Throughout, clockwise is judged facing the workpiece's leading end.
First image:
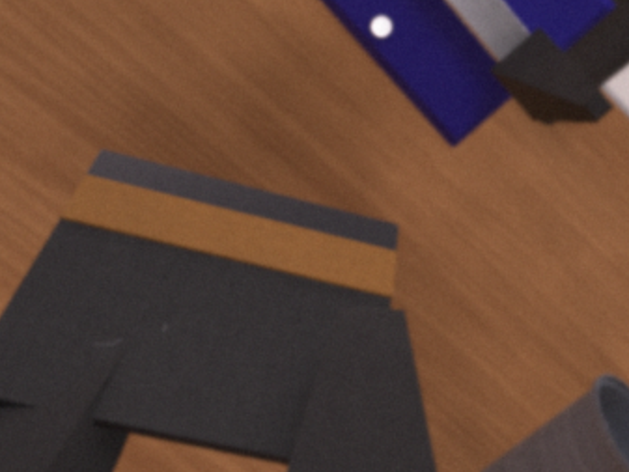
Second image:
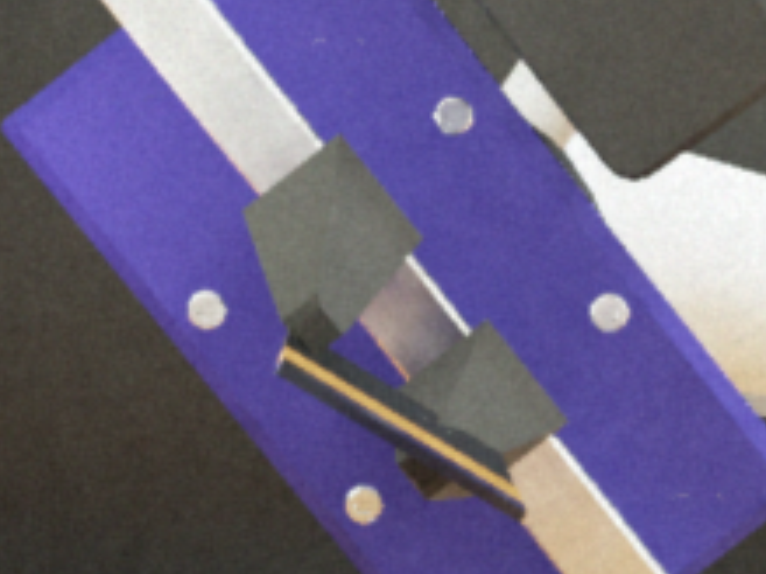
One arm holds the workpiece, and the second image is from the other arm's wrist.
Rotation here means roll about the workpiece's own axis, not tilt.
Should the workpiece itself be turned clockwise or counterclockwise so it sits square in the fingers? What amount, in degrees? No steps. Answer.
19.3° clockwise
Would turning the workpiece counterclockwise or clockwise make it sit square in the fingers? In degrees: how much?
19.3° clockwise
